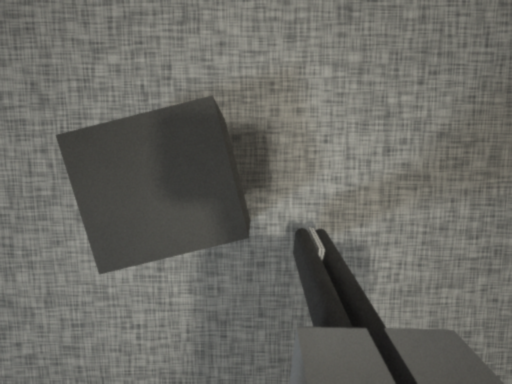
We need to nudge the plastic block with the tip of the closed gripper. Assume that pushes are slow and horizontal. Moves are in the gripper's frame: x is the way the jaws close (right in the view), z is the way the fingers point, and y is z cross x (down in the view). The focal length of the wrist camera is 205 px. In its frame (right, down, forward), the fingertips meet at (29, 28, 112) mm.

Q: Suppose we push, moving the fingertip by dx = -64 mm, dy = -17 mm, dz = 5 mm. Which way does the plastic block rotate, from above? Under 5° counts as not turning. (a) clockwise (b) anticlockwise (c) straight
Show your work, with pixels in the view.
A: The push goes from (309, 242) to (191, 208).
In the view, it goes mostly left.
The center of mass is at (171, 185).
The push's line passes below the center of mass.
Pushing left, below the center of mass, turns it clockwise.
Answer: a

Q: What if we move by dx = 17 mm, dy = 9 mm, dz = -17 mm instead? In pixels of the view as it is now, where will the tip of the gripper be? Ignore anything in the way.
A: (350, 278)

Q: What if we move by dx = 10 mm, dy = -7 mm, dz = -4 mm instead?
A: (331, 235)
